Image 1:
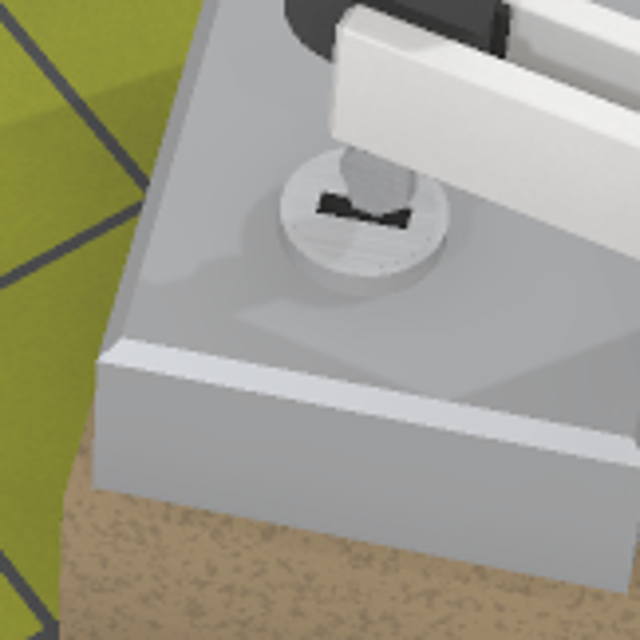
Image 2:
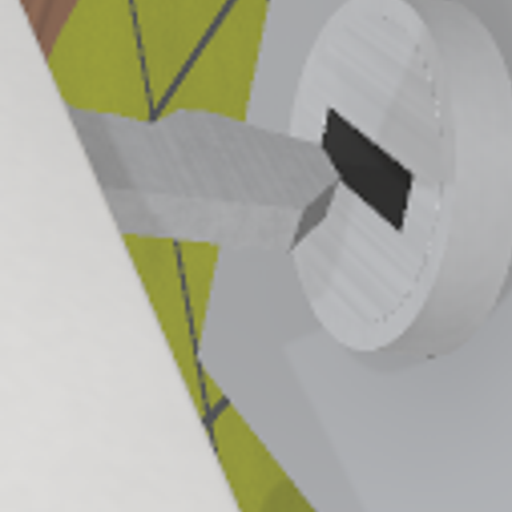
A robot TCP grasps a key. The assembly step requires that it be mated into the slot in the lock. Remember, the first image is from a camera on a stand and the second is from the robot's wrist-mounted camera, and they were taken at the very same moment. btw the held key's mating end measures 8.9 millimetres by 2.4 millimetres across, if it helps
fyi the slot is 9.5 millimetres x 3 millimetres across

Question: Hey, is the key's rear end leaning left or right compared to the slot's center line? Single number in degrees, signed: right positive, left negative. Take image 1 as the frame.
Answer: 0.0
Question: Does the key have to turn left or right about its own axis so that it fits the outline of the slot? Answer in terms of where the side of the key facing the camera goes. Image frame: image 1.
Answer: Right
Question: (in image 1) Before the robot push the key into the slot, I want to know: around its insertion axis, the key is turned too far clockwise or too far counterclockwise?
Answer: Too far clockwise
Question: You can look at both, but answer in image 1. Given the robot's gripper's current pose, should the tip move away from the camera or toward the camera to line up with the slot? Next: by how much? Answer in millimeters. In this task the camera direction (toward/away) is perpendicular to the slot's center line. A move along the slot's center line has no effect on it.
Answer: Away, 0.8 mm
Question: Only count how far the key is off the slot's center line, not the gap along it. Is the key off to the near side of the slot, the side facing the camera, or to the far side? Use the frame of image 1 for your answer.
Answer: near
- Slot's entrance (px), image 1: [364, 210]
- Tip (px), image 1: [369, 203]
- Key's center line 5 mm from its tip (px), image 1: [372, 171]
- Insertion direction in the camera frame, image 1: [0.02, 0.61, 0.79]
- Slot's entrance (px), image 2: [364, 167]
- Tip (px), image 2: [323, 180]
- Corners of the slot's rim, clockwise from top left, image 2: [329, 105], [414, 174], [401, 234], [317, 160]
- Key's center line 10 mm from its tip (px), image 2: [126, 158]
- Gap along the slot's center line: 2.2 mm
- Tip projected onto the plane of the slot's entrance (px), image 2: [365, 185]
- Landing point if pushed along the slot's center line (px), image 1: [367, 217]
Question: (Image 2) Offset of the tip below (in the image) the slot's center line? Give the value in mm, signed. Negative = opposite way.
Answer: 0.9
